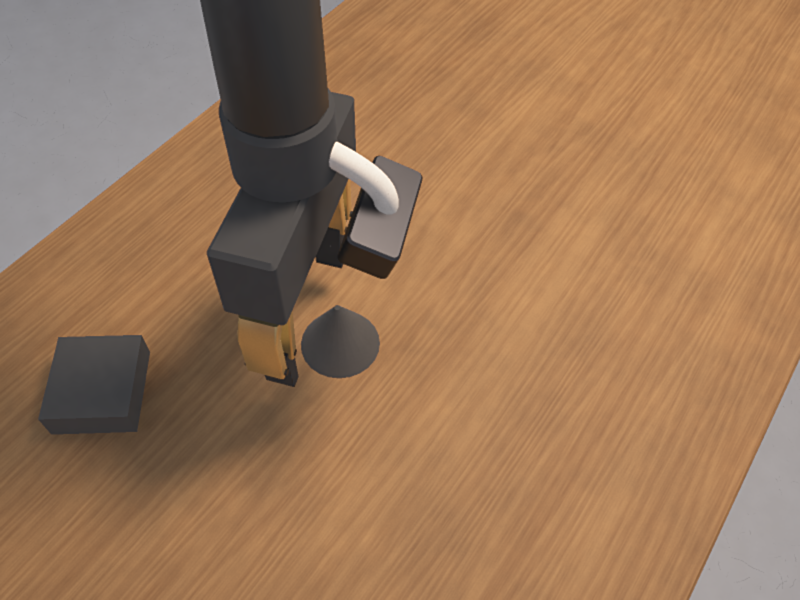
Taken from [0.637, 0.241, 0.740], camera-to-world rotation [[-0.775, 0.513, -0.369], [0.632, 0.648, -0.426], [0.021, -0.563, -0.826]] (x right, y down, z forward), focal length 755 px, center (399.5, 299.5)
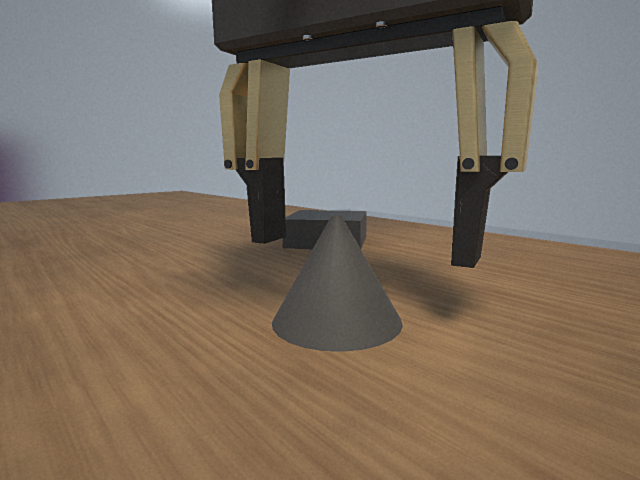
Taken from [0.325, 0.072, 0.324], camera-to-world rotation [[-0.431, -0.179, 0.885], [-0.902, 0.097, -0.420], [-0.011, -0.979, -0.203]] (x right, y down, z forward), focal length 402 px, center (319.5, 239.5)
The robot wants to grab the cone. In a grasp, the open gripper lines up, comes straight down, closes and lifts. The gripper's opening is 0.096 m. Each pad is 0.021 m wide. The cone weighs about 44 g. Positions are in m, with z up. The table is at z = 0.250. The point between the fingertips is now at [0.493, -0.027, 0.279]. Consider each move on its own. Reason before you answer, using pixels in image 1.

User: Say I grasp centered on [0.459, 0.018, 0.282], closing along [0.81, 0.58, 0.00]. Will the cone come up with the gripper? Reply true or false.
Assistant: Open fingertips: [362, 388] and [399, 278]
Their height above the table: 0.032 m
Way in: clear.
Between the pads: nothing. They close 0.010 m to the side of it.
Answer: false

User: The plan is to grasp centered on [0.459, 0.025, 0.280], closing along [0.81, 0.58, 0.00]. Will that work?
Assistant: Open fingertips: [369, 396] and [406, 285]
Their height above the table: 0.030 m
Way in: clear.
Between the pads: nothing. They close 0.015 m to the side of it.
Answer: No

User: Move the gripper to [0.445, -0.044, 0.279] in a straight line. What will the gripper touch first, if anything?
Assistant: Path of the gripper's tip: [307, 316] to [346, 268]
Height above the table: 0.029 m to 0.029 m
After 0.039 m, a finger hits the cone at [329, 335].
Answer: The cone
